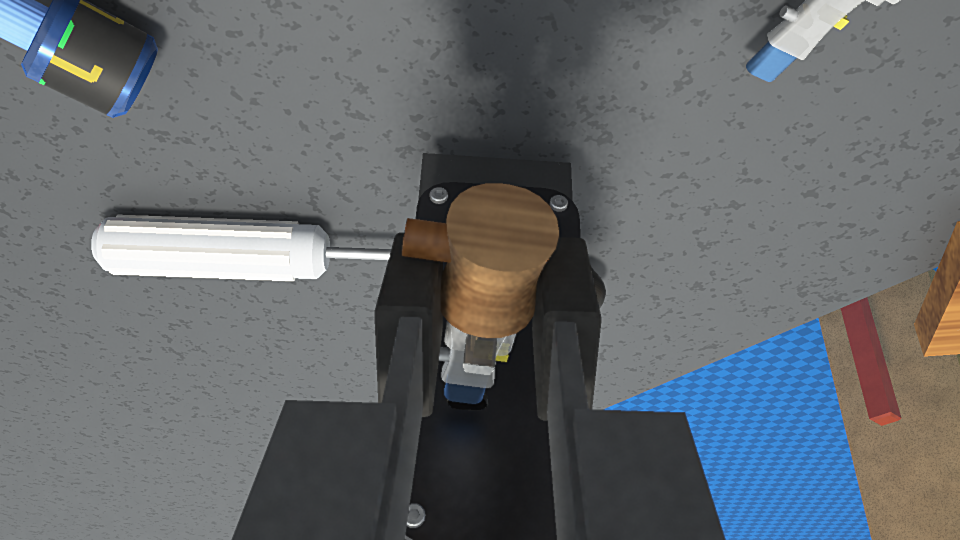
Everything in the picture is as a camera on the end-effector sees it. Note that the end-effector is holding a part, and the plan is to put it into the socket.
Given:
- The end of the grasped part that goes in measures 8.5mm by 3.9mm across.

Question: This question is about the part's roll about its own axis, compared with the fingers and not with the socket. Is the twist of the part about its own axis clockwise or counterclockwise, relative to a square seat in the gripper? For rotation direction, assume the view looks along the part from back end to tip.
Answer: clockwise
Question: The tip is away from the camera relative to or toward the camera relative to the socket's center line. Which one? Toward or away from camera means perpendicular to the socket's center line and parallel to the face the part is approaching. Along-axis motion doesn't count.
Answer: toward
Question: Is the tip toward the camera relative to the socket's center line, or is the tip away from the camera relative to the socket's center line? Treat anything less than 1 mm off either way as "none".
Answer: toward
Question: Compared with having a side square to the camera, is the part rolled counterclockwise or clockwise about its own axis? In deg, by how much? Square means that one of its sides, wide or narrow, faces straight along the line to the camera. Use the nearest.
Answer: 7° counterclockwise
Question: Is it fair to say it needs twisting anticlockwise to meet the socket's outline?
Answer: Yes
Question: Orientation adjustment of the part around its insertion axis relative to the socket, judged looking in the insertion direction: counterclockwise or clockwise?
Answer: counterclockwise
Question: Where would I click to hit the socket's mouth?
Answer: (467, 400)
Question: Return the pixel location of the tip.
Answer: (463, 394)
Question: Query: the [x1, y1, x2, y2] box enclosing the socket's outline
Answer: [447, 390, 487, 409]
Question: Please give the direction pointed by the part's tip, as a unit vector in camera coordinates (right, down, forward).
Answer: [-0.13, 0.56, 0.82]
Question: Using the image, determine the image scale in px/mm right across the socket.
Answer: 4.5
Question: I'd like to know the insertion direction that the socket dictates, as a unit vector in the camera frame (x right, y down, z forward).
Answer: [-0.07, 0.57, 0.82]
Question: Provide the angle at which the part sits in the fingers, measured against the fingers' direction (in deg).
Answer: 63
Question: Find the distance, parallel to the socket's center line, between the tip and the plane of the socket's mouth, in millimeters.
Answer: 6 mm
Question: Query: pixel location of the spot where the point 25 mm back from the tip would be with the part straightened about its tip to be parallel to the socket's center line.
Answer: (469, 336)
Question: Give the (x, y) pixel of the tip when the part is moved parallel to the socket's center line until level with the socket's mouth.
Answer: (462, 406)
